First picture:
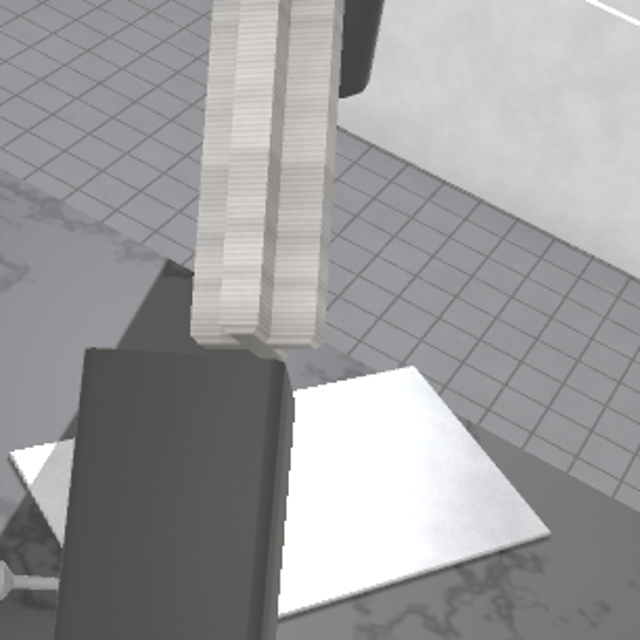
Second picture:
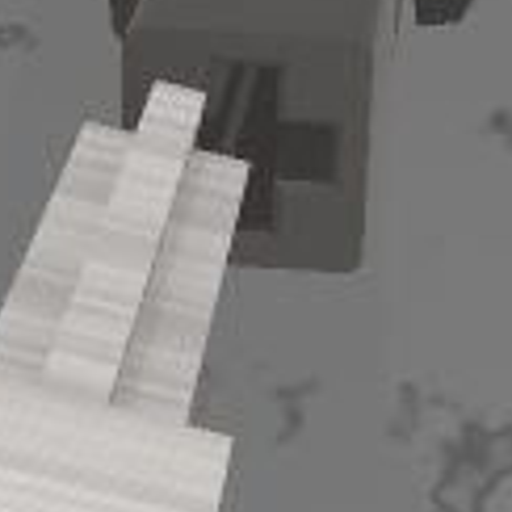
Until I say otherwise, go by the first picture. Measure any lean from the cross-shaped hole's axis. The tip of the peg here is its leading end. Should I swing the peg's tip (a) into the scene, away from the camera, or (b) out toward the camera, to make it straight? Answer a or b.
b

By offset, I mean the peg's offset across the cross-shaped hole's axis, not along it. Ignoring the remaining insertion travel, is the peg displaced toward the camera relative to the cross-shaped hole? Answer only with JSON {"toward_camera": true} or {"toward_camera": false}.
{"toward_camera": true}

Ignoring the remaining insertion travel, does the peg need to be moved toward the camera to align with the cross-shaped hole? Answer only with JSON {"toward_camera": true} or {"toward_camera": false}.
{"toward_camera": false}

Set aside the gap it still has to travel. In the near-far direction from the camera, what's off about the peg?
It's too near the camera.

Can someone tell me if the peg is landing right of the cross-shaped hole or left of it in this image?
It's landing right of it.

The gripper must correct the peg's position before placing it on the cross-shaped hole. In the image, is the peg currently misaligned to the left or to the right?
To the right
